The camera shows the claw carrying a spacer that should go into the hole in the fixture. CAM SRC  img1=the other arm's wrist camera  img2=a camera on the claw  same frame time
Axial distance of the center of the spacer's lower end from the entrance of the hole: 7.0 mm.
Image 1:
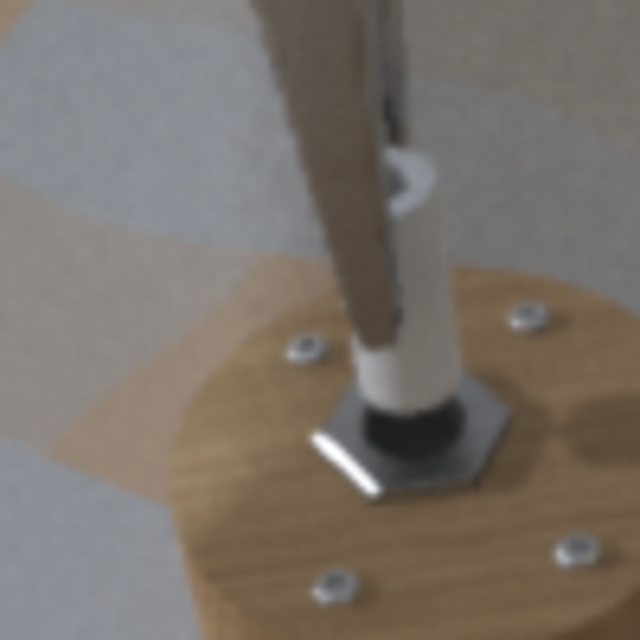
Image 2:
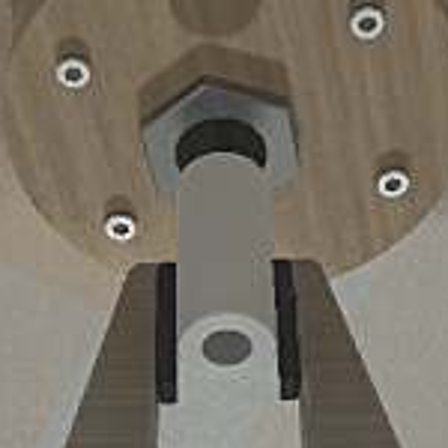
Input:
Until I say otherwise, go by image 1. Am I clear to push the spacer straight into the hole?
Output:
Yes. It's lined up and straight, so guide it straight in.
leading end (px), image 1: [410, 375]
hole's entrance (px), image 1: [413, 421]
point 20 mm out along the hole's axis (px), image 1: [394, 287]
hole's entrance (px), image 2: [221, 154]
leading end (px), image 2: [222, 187]
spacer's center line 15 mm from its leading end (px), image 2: [224, 270]
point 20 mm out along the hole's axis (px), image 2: [224, 261]
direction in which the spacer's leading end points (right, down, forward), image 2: [0.00, -0.53, 0.85]
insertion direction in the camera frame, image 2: [0.00, -0.54, 0.84]
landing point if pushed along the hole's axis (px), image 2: [220, 152]
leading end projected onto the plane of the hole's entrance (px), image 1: [416, 421]

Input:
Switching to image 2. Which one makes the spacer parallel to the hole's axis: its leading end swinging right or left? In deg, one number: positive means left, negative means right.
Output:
0
